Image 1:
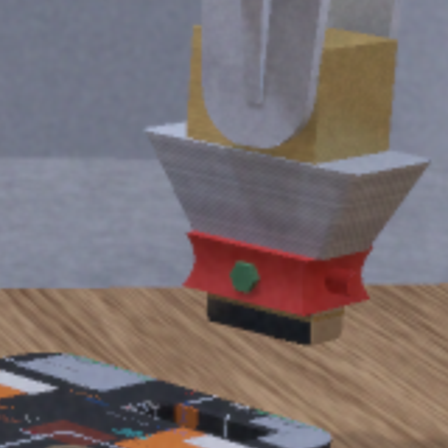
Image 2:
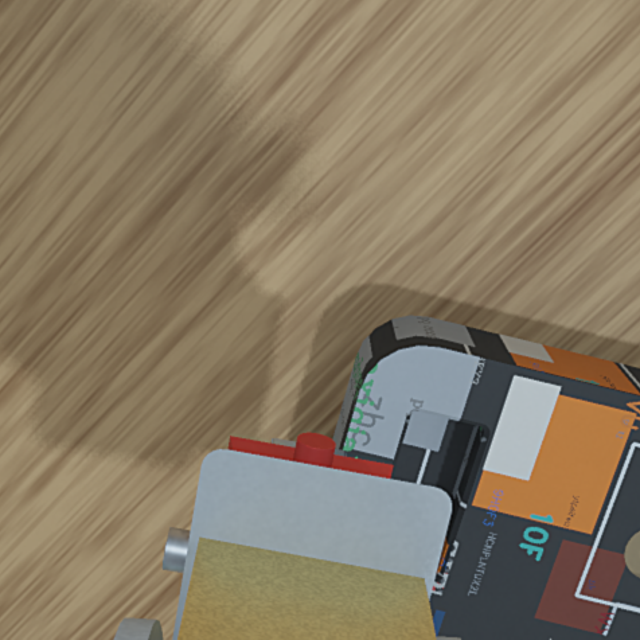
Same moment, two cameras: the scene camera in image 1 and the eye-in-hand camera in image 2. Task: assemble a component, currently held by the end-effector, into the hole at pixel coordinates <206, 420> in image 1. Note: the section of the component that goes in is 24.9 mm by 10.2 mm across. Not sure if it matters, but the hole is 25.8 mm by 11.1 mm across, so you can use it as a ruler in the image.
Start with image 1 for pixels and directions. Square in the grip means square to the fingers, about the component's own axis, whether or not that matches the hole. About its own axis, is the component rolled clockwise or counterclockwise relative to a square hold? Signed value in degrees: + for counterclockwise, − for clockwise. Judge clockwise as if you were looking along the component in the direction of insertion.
-8
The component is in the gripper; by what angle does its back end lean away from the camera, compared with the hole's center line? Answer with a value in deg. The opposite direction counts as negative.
0
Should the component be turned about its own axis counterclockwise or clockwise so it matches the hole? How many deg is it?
4 deg clockwise
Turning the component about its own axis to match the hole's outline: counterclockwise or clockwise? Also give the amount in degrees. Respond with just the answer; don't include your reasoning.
4 deg clockwise
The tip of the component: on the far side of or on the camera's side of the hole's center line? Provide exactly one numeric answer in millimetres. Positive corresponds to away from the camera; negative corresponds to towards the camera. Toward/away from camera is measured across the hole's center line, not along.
16.4
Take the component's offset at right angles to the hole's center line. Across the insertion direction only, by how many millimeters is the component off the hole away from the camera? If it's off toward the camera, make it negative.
+16.4 mm
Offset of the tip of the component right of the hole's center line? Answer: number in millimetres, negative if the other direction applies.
11.2
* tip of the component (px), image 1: [273, 329]
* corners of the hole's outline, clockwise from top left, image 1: [134, 409], [174, 400], [278, 431], [238, 441]
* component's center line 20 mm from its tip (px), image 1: [281, 225]
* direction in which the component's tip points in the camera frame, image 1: [-0.07, 0.95, 0.29]
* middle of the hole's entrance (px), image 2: [425, 497]
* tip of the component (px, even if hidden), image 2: [293, 521]
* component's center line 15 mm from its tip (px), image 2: [290, 577]
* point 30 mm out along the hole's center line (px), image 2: [450, 606]
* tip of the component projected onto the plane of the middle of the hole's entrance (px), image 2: [294, 478]
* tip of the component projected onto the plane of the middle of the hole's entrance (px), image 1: [267, 401]
